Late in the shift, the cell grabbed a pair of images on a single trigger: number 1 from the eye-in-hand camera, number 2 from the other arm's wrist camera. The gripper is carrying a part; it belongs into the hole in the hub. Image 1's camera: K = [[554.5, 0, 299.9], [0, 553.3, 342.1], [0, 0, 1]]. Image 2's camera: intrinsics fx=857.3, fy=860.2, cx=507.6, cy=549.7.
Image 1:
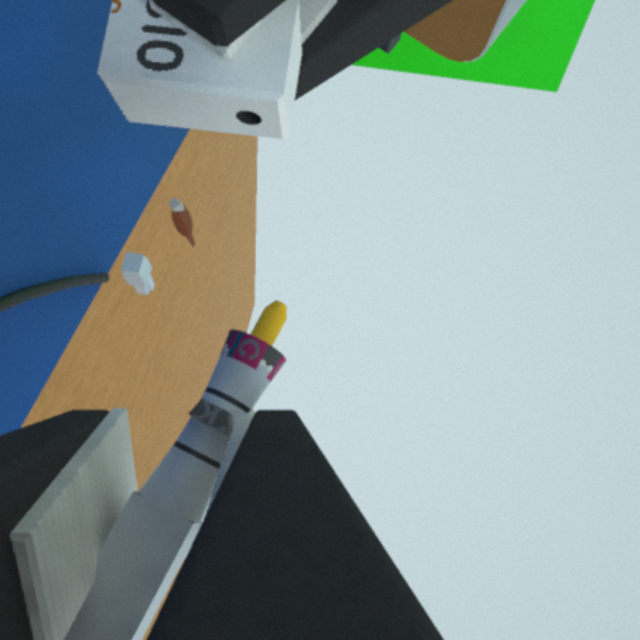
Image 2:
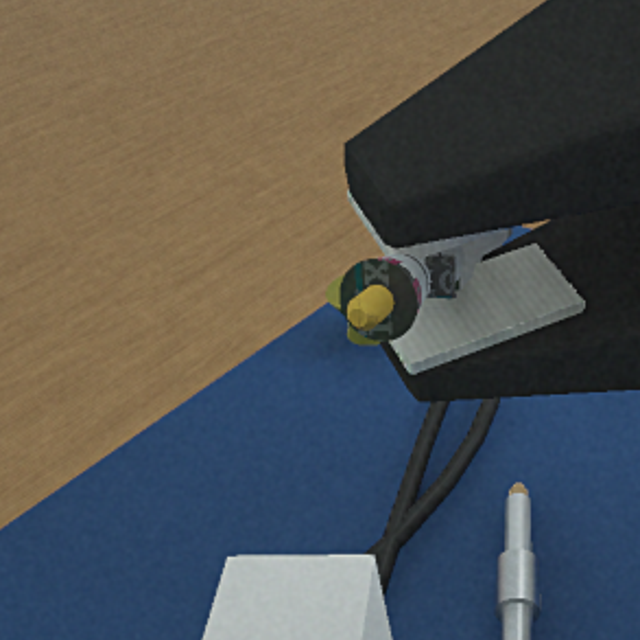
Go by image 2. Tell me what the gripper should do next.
Tilt the part's rear end 14 degrees left and 15 degrees closer to the camera, pivoting on its tip. Move the part 1.5 mm right and 9.3 mm farther from the camera. Then guide it straight in.
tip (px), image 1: [280, 303]
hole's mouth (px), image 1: [248, 117]
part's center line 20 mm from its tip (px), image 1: [212, 429]
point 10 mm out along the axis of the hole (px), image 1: [238, 179]
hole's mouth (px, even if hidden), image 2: [315, 591]
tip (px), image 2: [358, 317]
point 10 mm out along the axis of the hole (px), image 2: [332, 510]
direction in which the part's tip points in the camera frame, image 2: [-0.17, 0.49, -0.85]
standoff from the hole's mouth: 28.6 mm
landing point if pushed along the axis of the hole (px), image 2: [313, 518]
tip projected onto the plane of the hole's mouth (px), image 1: [308, 119]
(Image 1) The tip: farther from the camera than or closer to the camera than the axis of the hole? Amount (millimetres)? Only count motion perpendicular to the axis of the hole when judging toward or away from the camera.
3.1 mm closer
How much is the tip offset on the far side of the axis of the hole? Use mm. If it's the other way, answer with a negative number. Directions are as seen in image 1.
-3.1
